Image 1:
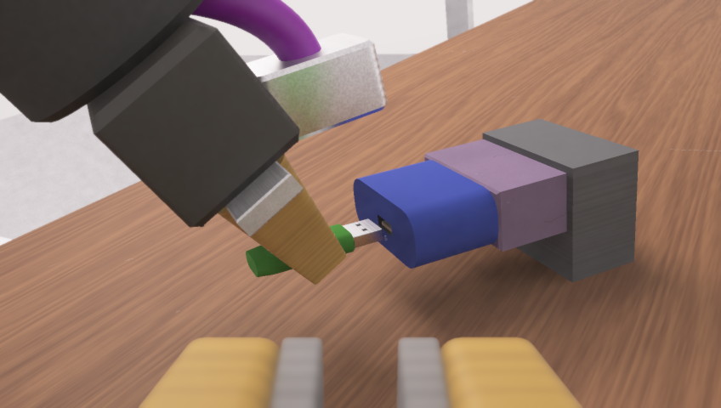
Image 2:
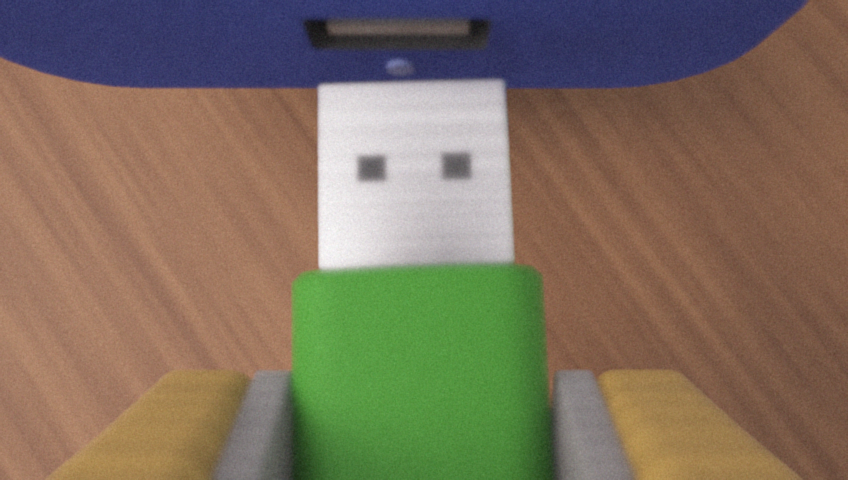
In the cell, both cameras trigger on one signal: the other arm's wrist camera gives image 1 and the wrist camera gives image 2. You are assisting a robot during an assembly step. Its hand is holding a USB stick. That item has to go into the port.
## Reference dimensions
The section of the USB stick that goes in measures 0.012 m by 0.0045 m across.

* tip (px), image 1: (376, 229)
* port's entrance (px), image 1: (384, 225)
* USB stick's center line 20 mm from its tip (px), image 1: (326, 243)
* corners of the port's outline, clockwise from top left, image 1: (377, 214), (391, 225), (392, 237), (378, 225)
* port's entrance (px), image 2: (397, 35)
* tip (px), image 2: (412, 92)
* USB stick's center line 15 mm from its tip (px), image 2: (418, 318)
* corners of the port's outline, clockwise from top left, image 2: (299, 18), (492, 18), (485, 49), (312, 49)
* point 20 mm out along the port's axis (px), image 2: (396, 333)
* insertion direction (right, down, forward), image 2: [0.00, -0.99, 0.13]
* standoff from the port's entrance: 4.1 mm
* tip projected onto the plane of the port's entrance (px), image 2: (412, 34)
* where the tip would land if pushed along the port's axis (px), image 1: (385, 226)

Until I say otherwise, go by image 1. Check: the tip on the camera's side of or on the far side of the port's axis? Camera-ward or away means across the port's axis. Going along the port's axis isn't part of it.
camera's side

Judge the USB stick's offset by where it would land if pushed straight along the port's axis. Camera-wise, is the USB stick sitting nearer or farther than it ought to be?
nearer

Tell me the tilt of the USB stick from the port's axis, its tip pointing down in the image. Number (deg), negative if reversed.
0

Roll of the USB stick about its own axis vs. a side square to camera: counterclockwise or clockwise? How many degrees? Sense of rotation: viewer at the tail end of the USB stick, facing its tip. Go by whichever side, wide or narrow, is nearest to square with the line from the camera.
26° clockwise

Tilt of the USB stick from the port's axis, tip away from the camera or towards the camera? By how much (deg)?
2° away

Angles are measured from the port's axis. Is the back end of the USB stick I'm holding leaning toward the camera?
Yes.
